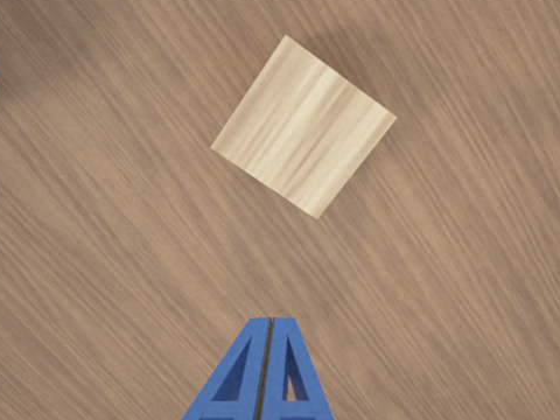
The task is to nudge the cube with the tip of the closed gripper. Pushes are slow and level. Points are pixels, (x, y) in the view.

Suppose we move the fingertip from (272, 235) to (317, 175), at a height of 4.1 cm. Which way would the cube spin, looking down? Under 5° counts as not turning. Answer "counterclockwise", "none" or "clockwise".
counterclockwise
